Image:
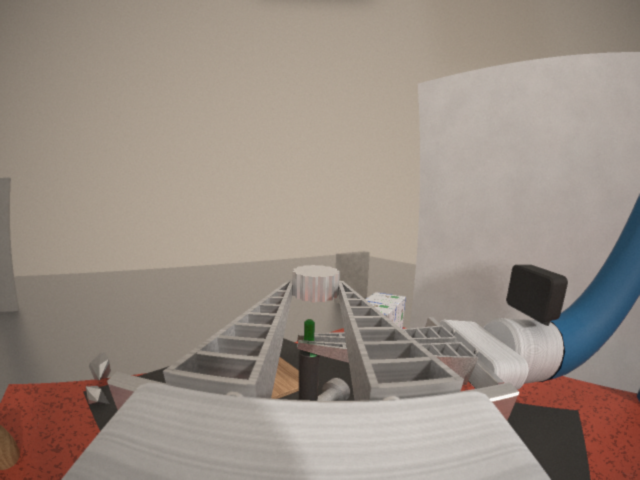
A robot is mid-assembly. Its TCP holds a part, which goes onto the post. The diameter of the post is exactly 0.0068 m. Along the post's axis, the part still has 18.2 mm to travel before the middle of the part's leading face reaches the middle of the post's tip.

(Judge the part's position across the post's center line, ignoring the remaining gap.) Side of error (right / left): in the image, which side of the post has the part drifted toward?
Right
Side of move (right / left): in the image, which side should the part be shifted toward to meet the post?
Left
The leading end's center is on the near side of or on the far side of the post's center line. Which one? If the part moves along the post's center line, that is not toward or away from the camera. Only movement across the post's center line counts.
near side
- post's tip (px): (309, 320)
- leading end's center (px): (315, 294)
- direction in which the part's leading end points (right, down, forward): [-0.03, 0.99, 0.15]
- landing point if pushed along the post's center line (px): (314, 322)
